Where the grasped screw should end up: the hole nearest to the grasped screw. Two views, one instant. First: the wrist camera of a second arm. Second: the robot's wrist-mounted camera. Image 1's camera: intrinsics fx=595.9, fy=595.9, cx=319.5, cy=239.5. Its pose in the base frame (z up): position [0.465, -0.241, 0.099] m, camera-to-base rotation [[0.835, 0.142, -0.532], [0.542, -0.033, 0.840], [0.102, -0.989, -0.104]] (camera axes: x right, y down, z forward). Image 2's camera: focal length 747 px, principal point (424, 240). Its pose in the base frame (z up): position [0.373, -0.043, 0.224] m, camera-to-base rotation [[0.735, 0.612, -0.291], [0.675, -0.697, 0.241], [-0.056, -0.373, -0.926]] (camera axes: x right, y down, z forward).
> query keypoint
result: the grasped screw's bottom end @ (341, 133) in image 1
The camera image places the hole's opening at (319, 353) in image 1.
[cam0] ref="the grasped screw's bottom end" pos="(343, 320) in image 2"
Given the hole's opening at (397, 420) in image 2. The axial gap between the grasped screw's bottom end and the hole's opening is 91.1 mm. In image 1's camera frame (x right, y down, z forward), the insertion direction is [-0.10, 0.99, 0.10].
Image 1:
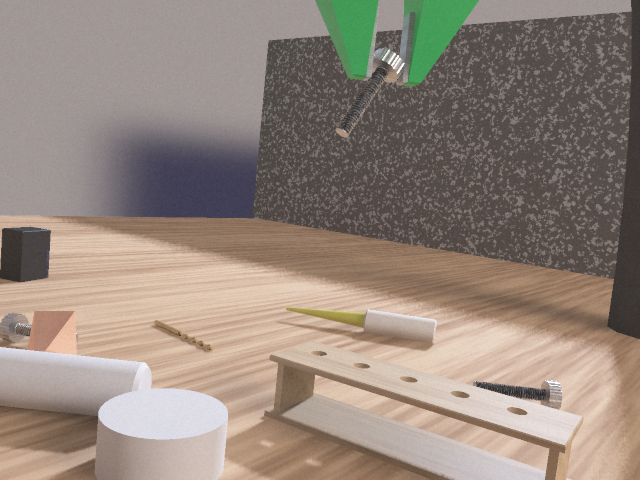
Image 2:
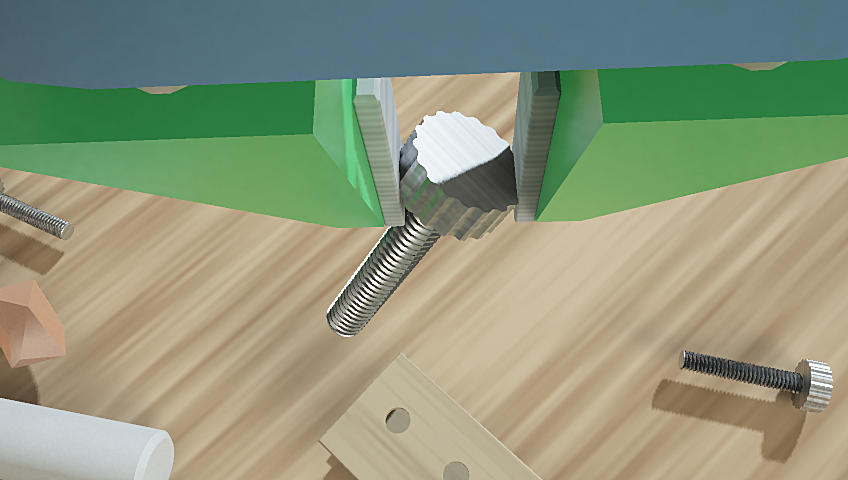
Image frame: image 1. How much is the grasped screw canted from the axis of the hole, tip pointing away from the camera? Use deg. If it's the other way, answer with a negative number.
-21
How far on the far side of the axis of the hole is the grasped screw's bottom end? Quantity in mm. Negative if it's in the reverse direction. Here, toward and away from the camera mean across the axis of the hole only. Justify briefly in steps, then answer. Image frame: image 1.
Tip at (341, 133), hole at (319, 353)
Gap along the axis ≈ 91.1 mm
Pushed straight in, it lands at (318, 352)
Its miss has a component of 0.9 px away from the camera
Scale that way ≈ 0.7 px/mm
Offset = 0.9 / 0.7 = 1.3 mm
So: +1.3
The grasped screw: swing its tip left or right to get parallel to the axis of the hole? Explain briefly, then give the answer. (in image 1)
Tip at (341, 133)
30 mm back along its center line: (379, 76)
If it were straight, that would be at (349, 57)
The difference has a component of 32.2 px right
At about 2.46 px/mm, that's 32.2 / 2.46 = 13.1 mm
Its tail end leans asin(13.1 / 30) = 26° that way, so its tip points left
So: Right
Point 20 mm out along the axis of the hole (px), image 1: (323, 306)
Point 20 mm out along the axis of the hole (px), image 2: (390, 407)
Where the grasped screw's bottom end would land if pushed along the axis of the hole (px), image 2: (397, 415)
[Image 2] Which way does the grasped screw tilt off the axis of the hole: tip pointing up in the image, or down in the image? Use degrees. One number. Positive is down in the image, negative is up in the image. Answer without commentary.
+13
